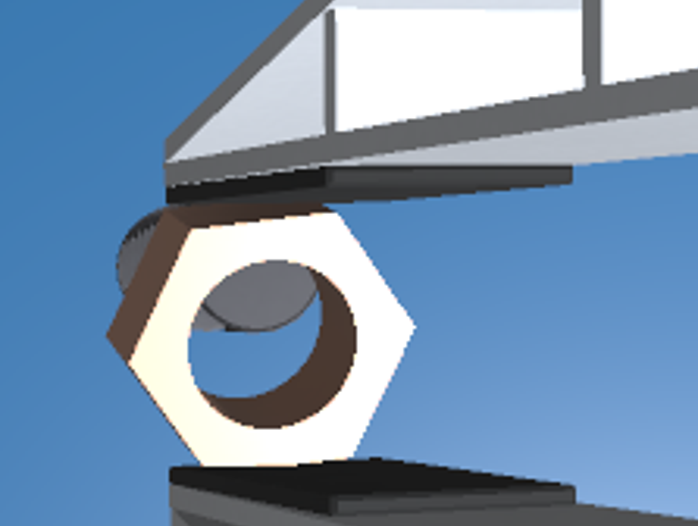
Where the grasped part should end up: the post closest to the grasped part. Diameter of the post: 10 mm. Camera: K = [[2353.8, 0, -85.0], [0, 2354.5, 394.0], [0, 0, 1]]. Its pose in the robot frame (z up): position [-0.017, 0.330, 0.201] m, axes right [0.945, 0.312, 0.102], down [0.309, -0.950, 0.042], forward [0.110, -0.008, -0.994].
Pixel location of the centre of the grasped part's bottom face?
(240, 317)

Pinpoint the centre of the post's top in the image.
(256, 262)

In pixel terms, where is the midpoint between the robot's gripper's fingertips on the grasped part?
(273, 332)

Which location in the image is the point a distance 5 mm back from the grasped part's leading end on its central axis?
(259, 333)

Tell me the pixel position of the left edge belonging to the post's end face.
(188, 262)

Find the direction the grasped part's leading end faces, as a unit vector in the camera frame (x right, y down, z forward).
[-0.10, -0.23, 0.97]

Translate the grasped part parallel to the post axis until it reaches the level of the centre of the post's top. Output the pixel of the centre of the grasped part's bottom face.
(222, 317)

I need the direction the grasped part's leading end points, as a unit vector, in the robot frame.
[-0.06, 0.18, -0.98]

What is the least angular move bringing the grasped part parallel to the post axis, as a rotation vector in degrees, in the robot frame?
[-11, -4, 0]

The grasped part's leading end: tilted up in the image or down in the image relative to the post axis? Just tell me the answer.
up

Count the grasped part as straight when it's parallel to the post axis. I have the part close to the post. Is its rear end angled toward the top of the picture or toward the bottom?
Bottom

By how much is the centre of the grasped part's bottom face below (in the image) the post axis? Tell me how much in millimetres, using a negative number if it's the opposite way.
3.8

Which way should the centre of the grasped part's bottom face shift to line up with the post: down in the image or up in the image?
up

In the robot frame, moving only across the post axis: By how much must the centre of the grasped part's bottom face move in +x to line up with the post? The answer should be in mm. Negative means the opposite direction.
1.1
